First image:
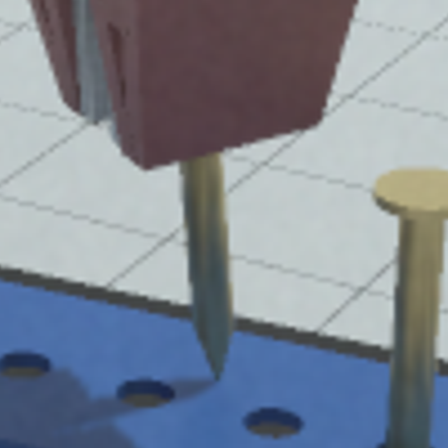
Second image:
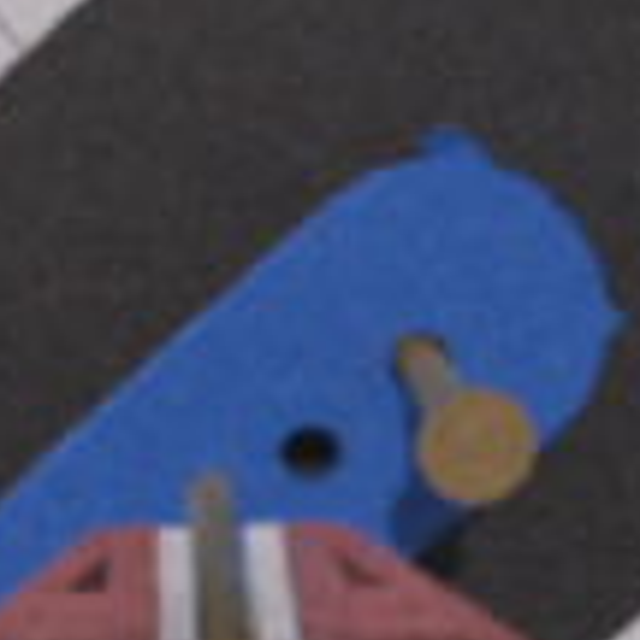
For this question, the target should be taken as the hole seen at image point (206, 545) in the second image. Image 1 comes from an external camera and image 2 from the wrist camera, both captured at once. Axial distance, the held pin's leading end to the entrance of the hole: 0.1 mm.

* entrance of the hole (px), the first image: (145, 393)
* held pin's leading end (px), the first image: (218, 378)
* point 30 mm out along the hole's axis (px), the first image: (151, 73)
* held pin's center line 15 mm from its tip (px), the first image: (206, 226)
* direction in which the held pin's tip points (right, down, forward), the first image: [0.14, 0.89, 0.43]
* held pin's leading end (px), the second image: (207, 467)
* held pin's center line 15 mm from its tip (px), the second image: (214, 548)
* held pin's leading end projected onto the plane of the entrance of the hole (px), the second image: (207, 467)
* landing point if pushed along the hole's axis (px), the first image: (218, 380)
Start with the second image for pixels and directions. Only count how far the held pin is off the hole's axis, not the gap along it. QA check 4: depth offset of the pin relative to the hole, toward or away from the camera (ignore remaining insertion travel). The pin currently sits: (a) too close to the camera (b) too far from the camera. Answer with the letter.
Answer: a
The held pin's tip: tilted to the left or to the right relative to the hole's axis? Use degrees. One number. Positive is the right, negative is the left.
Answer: 1
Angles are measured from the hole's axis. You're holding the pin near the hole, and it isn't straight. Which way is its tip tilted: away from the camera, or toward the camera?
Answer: toward
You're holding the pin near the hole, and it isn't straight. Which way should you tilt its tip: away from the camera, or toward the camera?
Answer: away
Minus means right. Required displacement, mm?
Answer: 0.9 mm
